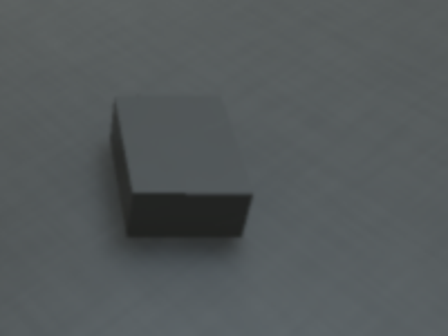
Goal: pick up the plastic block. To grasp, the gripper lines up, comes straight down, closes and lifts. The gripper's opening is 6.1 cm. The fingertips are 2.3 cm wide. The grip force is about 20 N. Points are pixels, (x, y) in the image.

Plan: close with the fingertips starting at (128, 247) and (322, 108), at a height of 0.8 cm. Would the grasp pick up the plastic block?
Yes.
